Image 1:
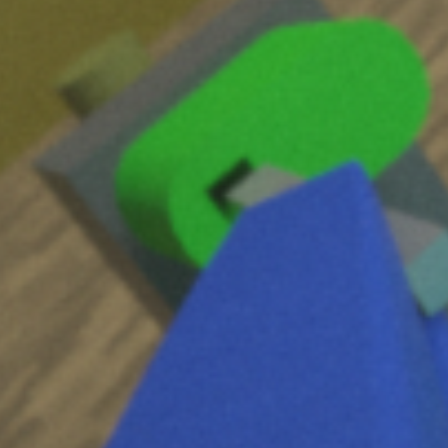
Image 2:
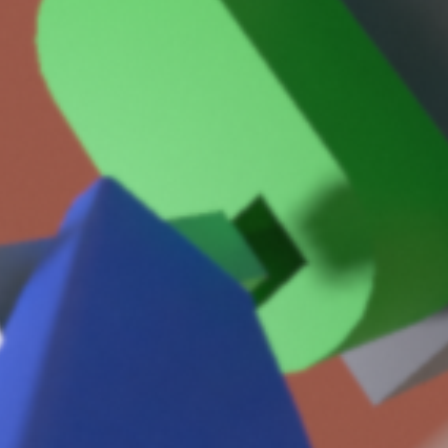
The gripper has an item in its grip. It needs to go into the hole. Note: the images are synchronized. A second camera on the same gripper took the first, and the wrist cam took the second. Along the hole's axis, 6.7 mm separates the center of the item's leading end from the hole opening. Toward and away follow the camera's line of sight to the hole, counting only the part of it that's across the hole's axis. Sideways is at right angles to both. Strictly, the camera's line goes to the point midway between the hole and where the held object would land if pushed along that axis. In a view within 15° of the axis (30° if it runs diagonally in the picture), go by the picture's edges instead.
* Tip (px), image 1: (258, 199)
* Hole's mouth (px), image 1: (240, 194)
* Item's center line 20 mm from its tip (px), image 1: (334, 231)
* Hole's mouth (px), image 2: (256, 253)
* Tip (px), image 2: (217, 266)
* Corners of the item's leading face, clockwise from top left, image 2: (168, 258), (222, 209), (267, 275), (212, 323)
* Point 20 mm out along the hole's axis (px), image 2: (129, 286)
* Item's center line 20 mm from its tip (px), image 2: (103, 292)
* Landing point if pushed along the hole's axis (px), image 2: (256, 256)
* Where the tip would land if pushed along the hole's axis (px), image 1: (238, 194)

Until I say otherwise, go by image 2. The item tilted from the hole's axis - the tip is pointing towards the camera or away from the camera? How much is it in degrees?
7° away

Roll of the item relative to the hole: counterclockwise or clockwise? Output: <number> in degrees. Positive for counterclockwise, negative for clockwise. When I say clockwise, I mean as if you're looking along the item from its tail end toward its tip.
0

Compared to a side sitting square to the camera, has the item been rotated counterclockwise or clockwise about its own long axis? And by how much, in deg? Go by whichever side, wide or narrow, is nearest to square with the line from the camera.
26° counterclockwise

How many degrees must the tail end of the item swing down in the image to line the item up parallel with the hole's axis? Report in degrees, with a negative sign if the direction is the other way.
1

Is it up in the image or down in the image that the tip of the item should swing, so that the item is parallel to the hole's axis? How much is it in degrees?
1° up

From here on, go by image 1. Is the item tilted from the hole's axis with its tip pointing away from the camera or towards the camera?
Towards

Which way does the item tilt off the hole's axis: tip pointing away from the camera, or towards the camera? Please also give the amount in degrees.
4° towards
